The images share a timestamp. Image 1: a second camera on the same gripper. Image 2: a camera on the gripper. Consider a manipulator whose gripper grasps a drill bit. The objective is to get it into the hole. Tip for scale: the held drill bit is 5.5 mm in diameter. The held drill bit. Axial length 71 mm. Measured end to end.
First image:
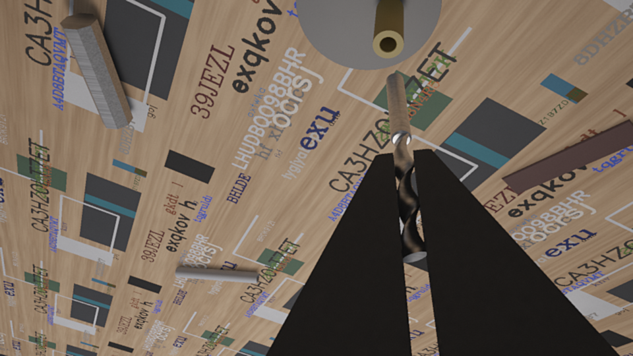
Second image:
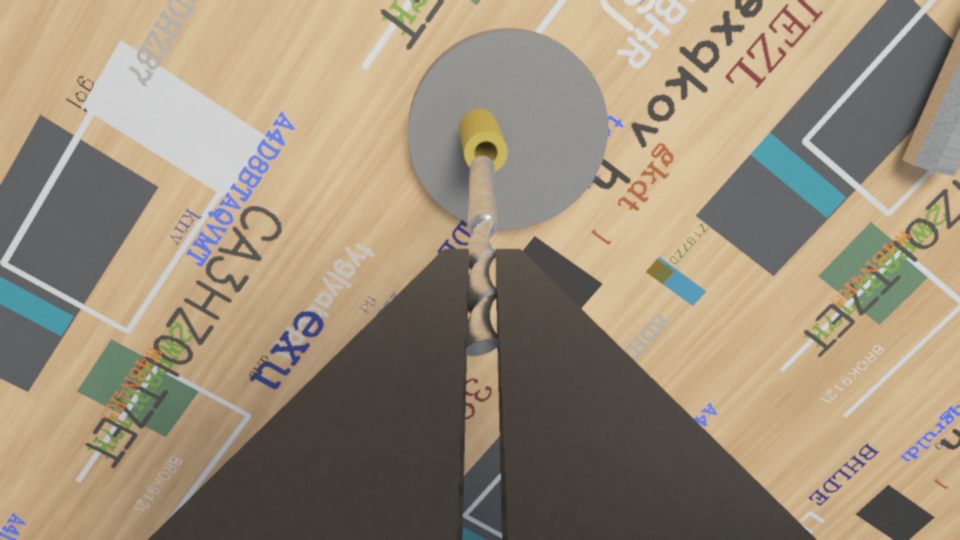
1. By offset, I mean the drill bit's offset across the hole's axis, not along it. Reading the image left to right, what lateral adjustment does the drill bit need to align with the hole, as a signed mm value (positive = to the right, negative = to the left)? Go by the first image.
-2.6 mm
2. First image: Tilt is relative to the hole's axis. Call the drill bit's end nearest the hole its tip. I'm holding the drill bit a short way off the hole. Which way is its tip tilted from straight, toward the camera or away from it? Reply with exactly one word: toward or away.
away
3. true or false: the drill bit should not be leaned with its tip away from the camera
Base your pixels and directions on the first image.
true
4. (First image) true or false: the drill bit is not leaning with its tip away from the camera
false
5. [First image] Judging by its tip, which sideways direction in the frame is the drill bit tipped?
Left
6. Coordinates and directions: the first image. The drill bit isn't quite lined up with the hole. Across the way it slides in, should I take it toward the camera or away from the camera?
toward
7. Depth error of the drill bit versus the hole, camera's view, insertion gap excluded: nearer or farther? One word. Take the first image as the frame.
farther
